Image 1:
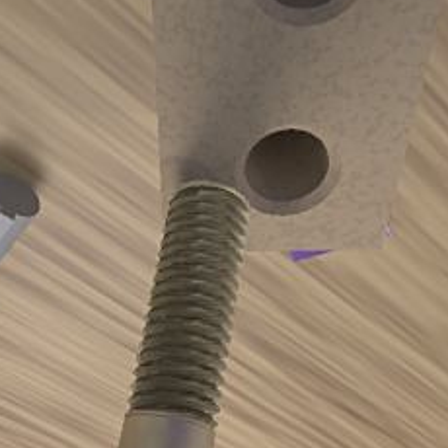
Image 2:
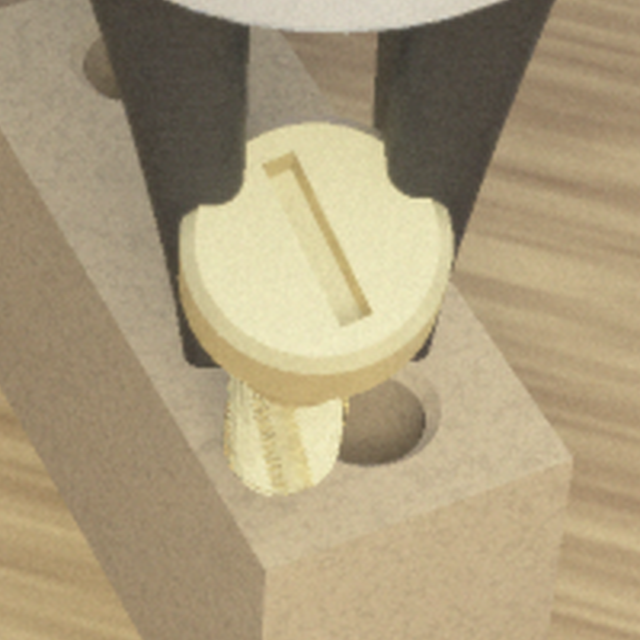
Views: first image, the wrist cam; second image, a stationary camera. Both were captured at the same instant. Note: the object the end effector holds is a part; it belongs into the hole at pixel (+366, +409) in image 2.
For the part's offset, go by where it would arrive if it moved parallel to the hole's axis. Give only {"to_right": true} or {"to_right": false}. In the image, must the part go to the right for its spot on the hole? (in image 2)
{"to_right": true}
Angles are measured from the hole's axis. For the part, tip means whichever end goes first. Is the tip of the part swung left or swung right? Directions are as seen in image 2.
It's swung left.
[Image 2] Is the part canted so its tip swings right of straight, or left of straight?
Left
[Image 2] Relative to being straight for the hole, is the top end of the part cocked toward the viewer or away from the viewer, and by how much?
Toward the viewer, 24.7°
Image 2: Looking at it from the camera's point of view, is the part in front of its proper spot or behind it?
front
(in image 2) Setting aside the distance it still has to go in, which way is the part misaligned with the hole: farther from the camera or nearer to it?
Nearer
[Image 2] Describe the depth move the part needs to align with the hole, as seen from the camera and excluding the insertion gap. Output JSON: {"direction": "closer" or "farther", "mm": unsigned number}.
{"direction": "farther", "mm": 10}
